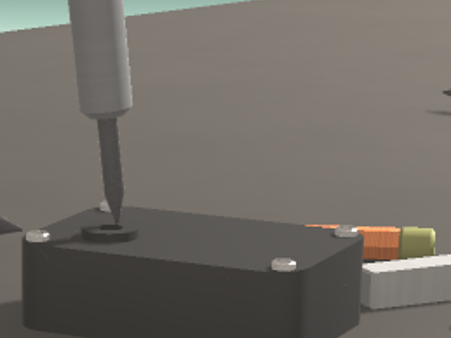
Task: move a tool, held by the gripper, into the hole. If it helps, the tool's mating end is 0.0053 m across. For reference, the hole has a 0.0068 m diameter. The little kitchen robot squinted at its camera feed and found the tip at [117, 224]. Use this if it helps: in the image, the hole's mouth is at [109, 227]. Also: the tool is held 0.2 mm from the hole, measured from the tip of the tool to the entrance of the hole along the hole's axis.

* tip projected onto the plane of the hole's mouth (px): [117, 224]
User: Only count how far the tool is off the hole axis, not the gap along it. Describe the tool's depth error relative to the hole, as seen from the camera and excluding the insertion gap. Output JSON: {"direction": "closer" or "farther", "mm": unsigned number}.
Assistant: {"direction": "farther", "mm": 3.1}
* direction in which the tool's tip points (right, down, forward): [0.12, 0.93, 0.36]
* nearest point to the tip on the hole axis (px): [109, 226]
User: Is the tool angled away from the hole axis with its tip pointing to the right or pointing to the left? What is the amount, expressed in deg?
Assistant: 6 degrees right
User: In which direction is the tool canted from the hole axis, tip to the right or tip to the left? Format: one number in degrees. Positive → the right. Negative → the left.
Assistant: 6
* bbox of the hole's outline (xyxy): [96, 224, 122, 230]
